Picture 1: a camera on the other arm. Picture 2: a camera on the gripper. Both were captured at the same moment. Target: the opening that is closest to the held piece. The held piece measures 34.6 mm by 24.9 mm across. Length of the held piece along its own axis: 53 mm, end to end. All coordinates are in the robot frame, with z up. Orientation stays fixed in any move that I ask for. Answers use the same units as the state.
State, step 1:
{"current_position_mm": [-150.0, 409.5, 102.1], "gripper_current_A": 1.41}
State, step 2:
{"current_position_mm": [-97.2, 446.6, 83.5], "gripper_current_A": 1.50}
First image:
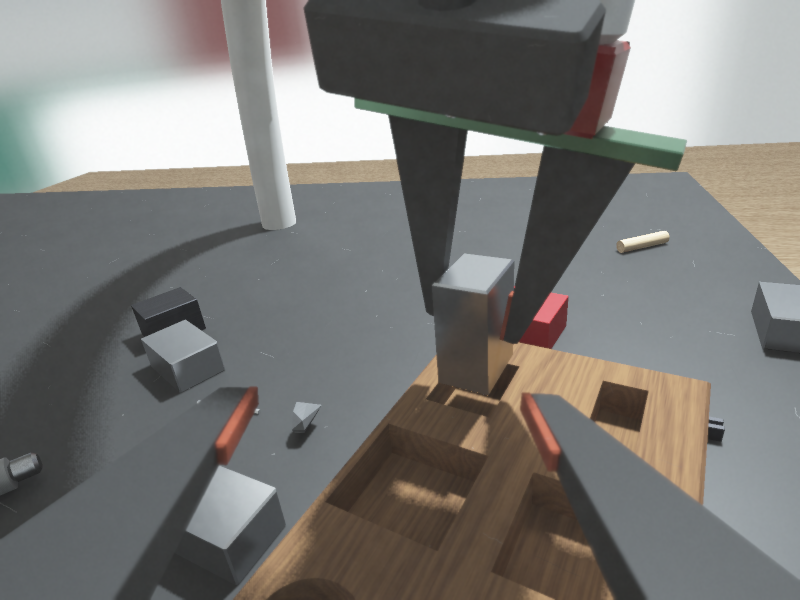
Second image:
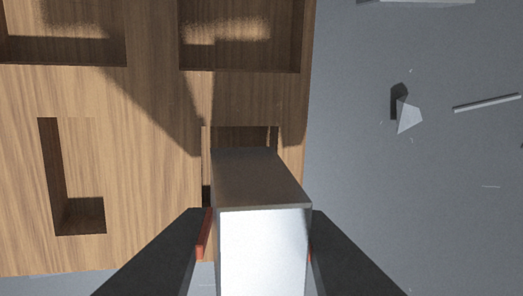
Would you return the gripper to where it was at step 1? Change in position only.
[-52.8, -37.1, 18.6]
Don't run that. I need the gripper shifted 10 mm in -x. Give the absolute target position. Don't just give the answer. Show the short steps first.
Now at [-97.2, 446.6, 83.5]
Move by [-10.0, 0.0, 0.0]
x: -97.2 - 10.0 = -107.2
y: 446.6 + 0.0 = 446.6
z: 83.5 + 0.0 = 83.5
Answer: [-107.2, 446.6, 83.5]
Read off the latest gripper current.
1.50 A
